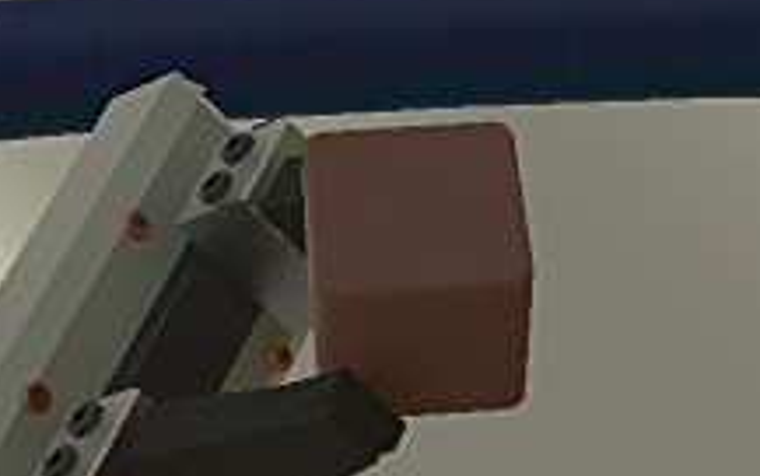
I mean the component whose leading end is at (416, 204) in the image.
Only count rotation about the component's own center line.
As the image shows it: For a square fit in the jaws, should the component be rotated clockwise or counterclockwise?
Clockwise
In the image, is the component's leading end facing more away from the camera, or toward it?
Toward
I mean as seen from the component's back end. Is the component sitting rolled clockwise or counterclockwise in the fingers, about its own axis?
Clockwise
